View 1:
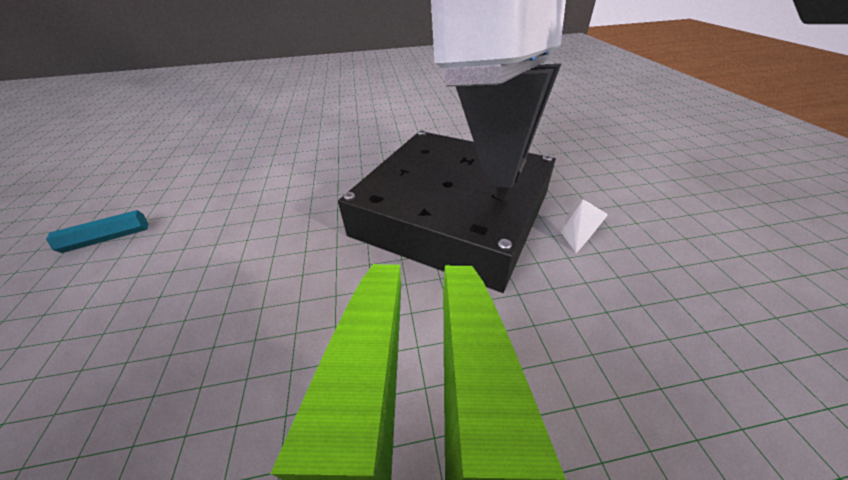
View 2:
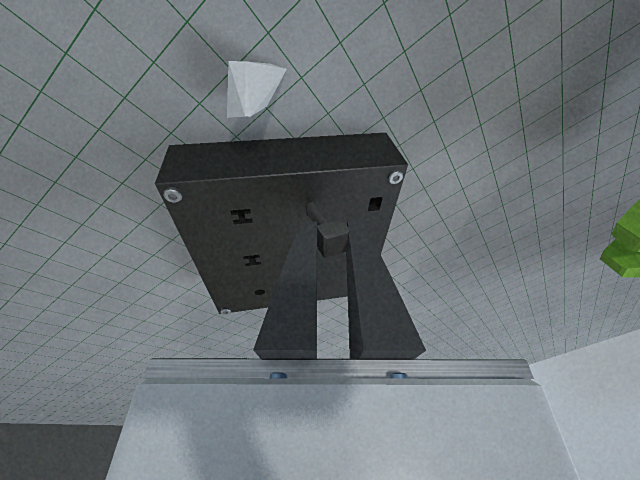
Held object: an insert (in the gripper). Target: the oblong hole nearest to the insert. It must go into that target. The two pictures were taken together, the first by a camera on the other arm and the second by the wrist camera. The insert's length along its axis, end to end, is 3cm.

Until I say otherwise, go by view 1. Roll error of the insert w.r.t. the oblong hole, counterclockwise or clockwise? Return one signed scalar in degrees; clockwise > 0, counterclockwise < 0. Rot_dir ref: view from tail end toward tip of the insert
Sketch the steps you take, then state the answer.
Across its tip, its midline runs from (494, 194) to (506, 199)
Matched to the oblong hole, that would run from (494, 194) to (506, 199)
So it's rolled about 0°
=> 0

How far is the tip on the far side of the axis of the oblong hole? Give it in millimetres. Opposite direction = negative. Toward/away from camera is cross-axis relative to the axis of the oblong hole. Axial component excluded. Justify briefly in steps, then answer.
View 1: tip at (500, 196), oblong hole at (498, 197)
View 2: tip at (311, 209), oblong hole at (310, 210)
Let g be the gap along the axis, d the offset away from view 1's camera, and s the offset to the right in view 1
s ≈ 1.5 mm
In view 1 it looks 0.7 mm out along the axis: 0.82 g + 0.58 d = 0.7
In view 2 it looks 0.3 mm across the axis (right is positive): -1.0 d - 0.06 s = 0.3
Solving: g = 1.1 mm, d = -0.4 mm
=> -0.4

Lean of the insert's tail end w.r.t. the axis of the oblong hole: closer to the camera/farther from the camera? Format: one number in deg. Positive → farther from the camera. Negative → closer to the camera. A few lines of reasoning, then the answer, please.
If it were straight, the insert would be seen about 55° from end-on
It's seen about 41° from end-on
Its tail end leans 55 - 41 = 14° closer to the camera, so its tip points farther from the camera
=> -14

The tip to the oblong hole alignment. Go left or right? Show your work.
Tip at (500, 196), oblong hole at (498, 197)
Gap along the axis ≈ 1.1 mm
Pushed straight in, it lands at (500, 198)
Its miss has a component of 2.5 px right
Scale that way ≈ 1.66 px/mm
Offset = 2.5 / 1.66 = 1.5 mm
=> left

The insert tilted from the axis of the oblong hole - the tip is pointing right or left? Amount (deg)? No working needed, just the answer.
left, 8 degrees
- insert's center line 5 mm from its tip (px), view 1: (502, 191)
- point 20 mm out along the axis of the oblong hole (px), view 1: (502, 169)
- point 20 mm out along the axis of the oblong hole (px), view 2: (317, 240)
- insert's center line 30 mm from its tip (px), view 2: (337, 245)
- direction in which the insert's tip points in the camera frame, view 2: [-0.37, -0.55, 0.75]
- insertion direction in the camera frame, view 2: [-0.17, -0.73, 0.67]
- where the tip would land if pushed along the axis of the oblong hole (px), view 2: (310, 207)
